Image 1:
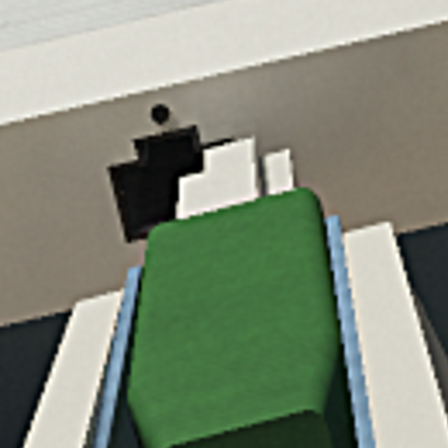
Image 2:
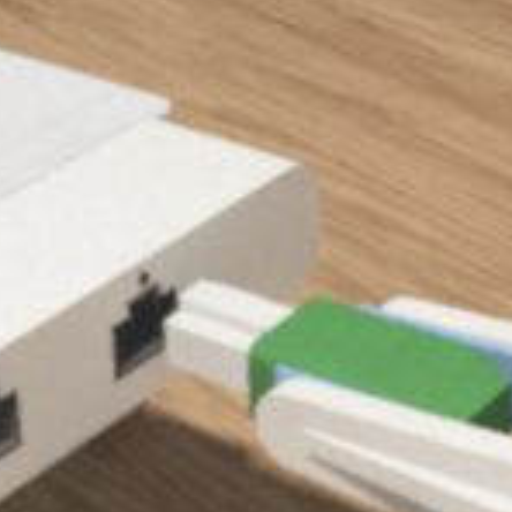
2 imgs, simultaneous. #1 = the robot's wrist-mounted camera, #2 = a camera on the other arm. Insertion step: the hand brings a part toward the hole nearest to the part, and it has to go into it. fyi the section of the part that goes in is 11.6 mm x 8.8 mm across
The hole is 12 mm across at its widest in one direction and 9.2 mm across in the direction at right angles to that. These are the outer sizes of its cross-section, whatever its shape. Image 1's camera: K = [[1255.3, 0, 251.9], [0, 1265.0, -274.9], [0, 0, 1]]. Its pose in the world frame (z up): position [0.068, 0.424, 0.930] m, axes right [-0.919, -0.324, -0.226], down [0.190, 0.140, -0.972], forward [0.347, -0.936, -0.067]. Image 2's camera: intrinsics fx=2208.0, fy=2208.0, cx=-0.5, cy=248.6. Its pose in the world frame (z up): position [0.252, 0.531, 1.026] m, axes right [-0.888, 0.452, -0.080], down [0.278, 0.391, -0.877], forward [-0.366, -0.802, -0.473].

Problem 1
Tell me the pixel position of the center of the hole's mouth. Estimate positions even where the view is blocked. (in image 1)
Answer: (178, 190)
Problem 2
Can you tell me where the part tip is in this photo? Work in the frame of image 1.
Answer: (242, 193)
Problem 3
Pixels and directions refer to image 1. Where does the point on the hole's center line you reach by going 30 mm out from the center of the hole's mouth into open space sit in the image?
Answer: (161, 350)
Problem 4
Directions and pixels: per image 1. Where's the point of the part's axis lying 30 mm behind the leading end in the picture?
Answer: (248, 356)
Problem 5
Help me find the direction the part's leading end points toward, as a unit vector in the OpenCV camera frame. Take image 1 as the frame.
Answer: [-0.03, -0.06, 1.00]
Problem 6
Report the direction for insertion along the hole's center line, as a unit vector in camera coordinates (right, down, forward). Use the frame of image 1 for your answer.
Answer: [-0.01, -0.07, 1.00]
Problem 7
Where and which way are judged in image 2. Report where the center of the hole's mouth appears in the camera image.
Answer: (145, 333)
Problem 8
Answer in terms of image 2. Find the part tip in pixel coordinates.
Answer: (191, 322)
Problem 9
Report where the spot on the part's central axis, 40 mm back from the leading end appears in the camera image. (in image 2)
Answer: (449, 416)
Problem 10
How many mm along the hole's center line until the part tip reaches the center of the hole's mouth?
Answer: 2 mm
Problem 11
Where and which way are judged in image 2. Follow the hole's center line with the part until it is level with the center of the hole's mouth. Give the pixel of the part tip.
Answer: (177, 317)
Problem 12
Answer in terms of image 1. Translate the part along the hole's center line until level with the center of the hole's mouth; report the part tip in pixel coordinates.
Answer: (242, 183)
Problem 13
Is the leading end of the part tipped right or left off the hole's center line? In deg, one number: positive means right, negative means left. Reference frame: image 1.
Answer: -0.8
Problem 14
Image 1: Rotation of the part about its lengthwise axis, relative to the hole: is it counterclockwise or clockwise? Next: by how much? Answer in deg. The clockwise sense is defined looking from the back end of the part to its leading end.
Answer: counterclockwise, 1.4°
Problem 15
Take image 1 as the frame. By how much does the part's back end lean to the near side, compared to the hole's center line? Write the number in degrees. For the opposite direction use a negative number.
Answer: 0.2
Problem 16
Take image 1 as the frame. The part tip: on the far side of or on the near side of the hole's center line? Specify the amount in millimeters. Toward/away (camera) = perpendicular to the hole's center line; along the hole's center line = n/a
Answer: near side, 1 mm
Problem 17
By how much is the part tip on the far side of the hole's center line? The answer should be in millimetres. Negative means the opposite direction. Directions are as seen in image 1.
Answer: -1
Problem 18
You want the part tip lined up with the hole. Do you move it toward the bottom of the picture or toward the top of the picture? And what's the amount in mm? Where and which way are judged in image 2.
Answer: down, 3 mm
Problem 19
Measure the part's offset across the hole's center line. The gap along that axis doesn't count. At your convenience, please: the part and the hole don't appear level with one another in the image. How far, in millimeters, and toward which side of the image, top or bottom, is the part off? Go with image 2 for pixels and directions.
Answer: Toward the top, 3 mm
